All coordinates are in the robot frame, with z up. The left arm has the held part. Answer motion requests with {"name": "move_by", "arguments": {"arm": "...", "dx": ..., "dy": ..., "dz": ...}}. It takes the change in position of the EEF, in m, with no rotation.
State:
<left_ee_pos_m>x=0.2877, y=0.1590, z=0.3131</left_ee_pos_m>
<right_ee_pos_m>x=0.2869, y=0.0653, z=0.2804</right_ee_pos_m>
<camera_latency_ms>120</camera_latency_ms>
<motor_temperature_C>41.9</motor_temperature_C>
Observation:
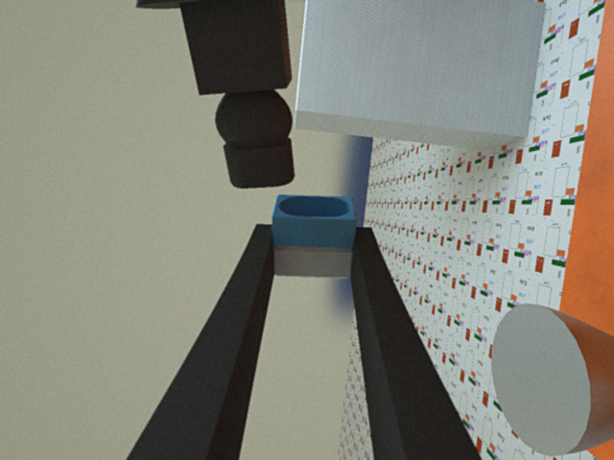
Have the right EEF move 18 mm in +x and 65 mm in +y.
{"name": "move_by", "arguments": {"arm": "right", "dx": 0.0180, "dy": 0.0650, "dz": 0.0000}}
